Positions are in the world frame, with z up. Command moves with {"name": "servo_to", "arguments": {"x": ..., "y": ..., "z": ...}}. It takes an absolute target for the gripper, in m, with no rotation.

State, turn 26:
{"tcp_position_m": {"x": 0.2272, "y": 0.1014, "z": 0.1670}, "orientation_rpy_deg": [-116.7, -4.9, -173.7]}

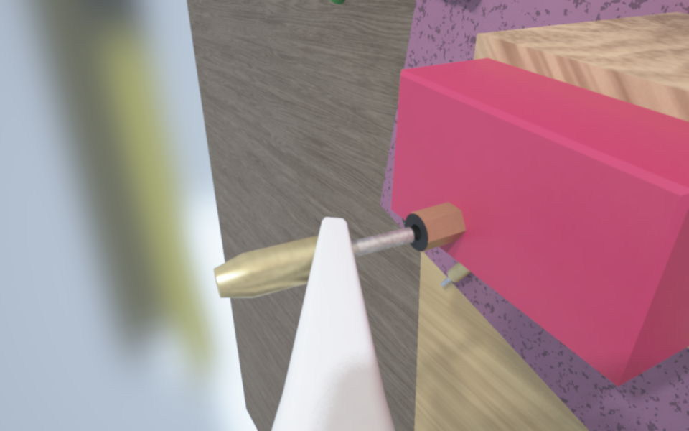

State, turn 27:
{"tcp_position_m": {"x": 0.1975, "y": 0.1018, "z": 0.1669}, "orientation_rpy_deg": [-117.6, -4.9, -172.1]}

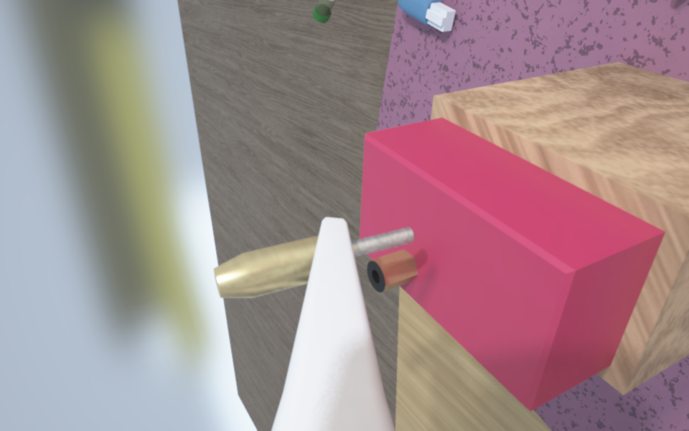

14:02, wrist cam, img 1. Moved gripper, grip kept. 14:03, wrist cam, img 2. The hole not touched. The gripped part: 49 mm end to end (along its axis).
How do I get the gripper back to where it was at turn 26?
{"name": "servo_to", "arguments": {"x": 0.2272, "y": 0.1014, "z": 0.1670}}
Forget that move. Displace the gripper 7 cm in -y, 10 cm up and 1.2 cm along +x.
{"name": "servo_to", "arguments": {"x": 0.2095, "y": 0.0318, "z": 0.2669}}
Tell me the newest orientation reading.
[-117.6, -4.9, -172.1]
